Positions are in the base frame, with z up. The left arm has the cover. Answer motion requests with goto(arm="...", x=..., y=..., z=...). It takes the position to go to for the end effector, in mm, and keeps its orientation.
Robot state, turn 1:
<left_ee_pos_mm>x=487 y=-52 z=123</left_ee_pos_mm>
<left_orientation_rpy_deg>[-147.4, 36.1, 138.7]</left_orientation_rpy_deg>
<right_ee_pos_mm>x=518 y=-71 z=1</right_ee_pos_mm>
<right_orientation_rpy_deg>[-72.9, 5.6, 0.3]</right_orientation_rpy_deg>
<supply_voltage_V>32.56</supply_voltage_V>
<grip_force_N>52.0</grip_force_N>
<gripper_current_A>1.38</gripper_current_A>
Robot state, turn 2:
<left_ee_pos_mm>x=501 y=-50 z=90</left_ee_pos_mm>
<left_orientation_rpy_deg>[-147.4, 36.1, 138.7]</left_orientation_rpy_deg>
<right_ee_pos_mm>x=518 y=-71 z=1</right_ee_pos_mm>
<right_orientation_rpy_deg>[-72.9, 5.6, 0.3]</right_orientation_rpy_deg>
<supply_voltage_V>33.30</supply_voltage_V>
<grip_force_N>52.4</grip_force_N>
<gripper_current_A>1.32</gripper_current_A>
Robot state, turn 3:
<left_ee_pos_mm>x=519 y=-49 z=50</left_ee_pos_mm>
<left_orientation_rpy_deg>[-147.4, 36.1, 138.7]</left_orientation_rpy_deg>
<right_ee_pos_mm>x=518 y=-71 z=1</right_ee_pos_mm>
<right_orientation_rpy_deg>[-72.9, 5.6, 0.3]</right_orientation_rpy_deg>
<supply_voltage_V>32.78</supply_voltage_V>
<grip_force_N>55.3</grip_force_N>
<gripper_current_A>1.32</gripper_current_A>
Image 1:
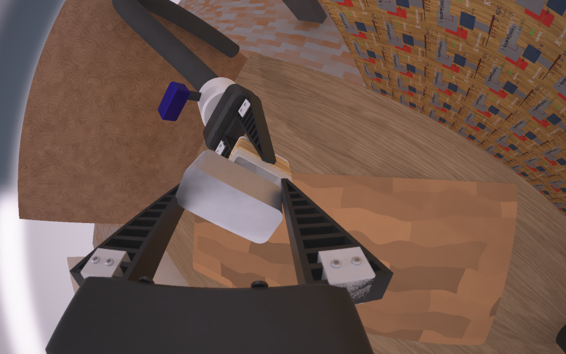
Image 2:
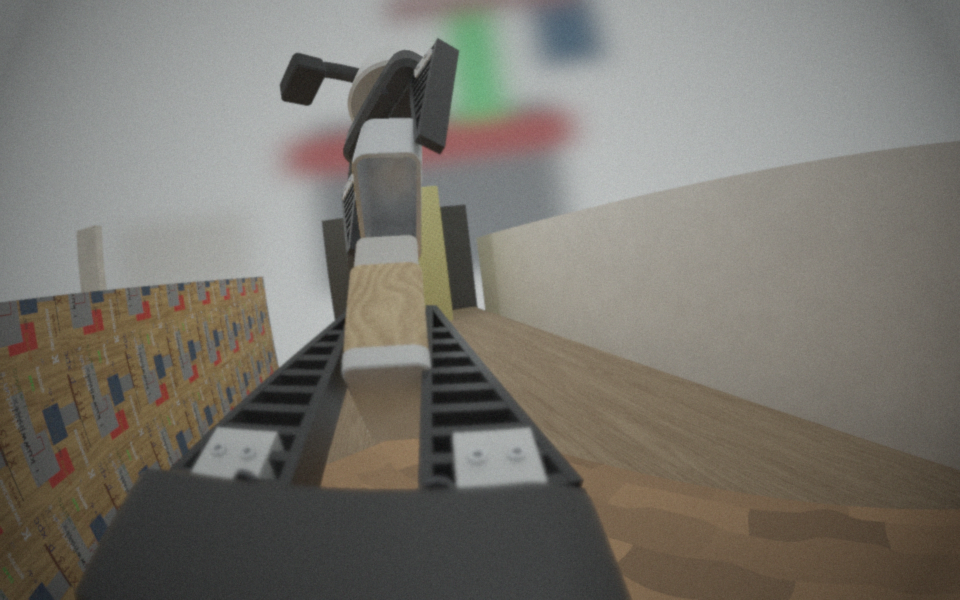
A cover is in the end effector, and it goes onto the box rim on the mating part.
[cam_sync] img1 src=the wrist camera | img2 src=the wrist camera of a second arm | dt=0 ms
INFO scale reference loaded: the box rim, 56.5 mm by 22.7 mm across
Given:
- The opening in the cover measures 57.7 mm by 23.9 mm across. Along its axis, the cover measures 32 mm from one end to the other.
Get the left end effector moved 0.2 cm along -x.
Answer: goto(arm="left", x=517, y=-49, z=50)

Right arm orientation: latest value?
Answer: [-72.9, 5.6, 0.3]

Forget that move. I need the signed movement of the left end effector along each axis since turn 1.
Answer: x=32 y=3 z=-73
